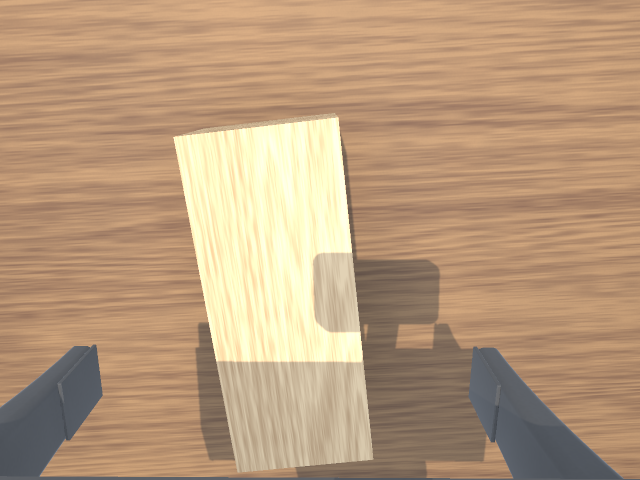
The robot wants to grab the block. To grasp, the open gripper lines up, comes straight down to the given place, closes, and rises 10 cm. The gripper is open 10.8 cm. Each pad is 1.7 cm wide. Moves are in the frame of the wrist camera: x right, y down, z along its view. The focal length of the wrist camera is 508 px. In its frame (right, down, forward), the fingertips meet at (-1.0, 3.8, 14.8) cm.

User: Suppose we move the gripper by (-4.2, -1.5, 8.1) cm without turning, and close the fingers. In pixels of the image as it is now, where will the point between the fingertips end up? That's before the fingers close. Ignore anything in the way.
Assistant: (204, 292)

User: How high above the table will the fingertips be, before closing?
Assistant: 2.6 cm

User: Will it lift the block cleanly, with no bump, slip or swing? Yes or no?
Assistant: No
